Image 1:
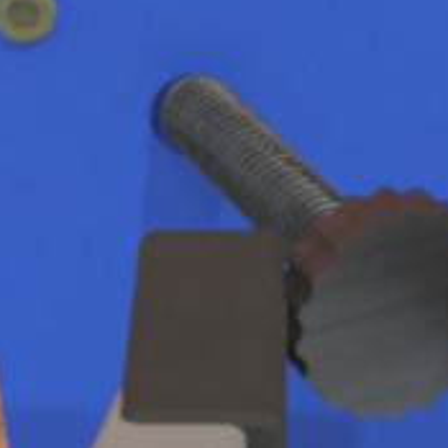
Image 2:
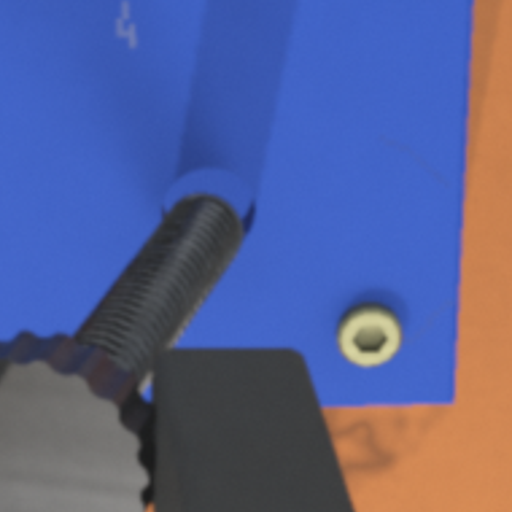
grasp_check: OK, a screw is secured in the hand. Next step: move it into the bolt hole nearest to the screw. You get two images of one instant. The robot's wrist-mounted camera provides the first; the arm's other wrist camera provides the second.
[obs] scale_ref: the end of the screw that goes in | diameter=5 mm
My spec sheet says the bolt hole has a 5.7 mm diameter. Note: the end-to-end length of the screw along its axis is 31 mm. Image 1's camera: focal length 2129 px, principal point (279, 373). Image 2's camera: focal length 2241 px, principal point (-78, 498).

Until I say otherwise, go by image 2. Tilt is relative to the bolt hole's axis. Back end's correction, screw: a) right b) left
a
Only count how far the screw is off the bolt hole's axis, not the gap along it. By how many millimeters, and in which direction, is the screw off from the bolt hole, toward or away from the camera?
1 mm away from the camera
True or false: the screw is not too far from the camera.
False
